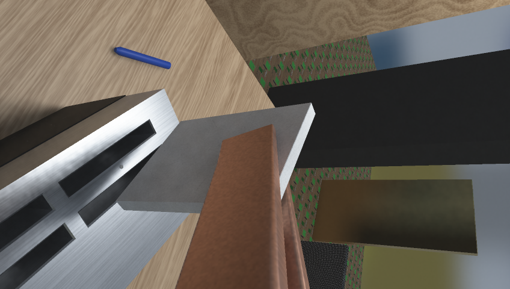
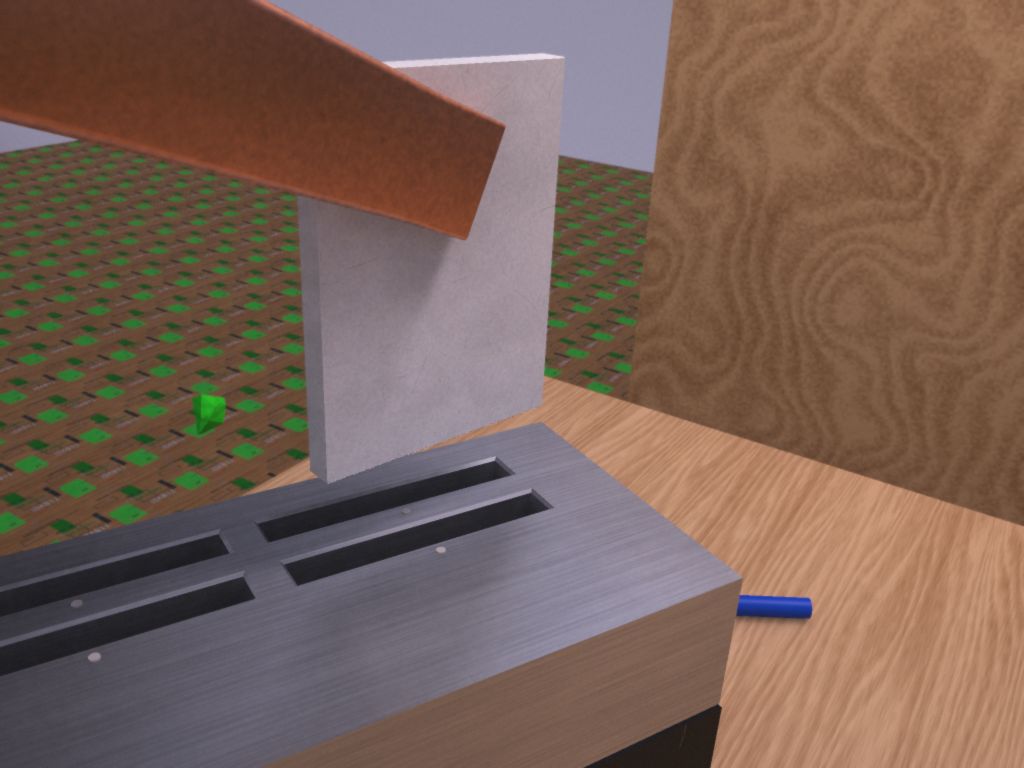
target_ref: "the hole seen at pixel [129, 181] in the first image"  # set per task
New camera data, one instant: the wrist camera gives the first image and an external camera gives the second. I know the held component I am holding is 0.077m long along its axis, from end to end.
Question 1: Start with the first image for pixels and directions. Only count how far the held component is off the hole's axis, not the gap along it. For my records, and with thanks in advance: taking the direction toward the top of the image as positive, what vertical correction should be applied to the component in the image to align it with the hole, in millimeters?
-9.9 mm

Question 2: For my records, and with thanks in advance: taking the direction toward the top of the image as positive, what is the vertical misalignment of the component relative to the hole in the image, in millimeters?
+9.9 mm

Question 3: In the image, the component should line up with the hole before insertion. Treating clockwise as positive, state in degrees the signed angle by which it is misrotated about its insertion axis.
-10°

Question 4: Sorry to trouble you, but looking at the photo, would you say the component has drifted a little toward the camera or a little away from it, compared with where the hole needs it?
away

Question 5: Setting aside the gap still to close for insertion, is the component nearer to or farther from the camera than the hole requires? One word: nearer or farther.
farther
